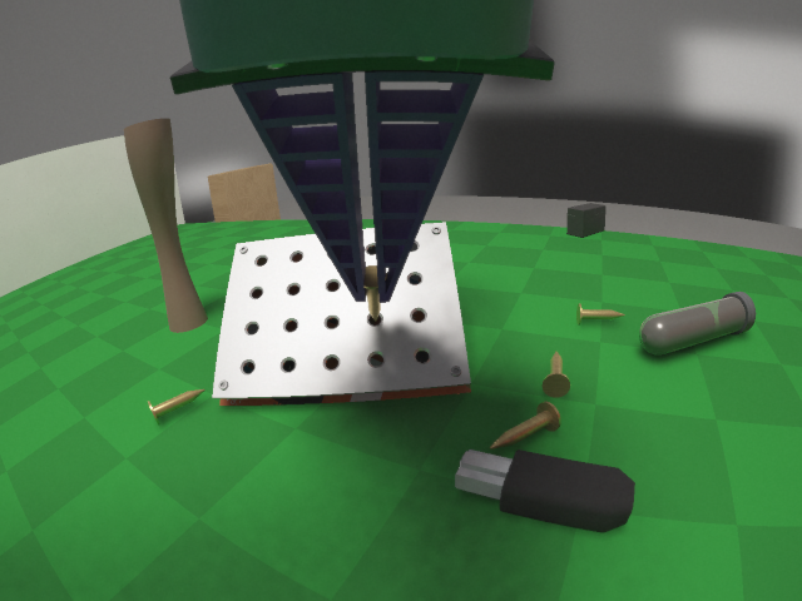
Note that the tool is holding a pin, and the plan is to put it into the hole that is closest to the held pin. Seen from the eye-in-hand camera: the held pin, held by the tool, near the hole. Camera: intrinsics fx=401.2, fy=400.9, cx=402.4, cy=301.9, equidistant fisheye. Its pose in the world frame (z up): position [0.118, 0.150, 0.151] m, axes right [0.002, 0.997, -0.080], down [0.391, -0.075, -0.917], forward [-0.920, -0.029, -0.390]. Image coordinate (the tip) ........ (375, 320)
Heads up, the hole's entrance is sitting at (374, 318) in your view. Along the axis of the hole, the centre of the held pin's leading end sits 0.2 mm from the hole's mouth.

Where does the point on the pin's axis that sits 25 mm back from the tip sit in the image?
(372, 280)

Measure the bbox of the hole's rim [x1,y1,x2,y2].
[368, 313, 381, 324]

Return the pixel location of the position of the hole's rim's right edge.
(381, 317)

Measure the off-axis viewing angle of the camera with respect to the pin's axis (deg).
38°

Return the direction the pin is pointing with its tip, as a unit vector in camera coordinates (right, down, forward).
[0.00, 0.65, 0.76]

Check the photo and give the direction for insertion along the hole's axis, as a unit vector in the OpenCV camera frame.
[0.05, 0.49, 0.87]

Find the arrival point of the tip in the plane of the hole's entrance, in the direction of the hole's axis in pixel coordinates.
(375, 320)

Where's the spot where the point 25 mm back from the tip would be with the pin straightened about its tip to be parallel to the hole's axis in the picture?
(368, 290)

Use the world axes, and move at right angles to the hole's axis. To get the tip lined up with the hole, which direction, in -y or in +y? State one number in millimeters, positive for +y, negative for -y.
-0.3

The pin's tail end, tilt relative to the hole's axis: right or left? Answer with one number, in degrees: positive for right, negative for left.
5

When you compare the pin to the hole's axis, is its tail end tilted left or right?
Right

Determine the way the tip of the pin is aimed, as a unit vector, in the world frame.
[-0.45, -0.07, -0.89]

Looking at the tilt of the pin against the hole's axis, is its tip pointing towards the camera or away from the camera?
Towards

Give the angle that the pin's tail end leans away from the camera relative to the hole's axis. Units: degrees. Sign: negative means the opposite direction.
10

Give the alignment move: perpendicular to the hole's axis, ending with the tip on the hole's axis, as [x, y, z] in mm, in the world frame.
[-0.9, -0.3, 0.7]

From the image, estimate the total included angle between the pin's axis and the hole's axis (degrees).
11°
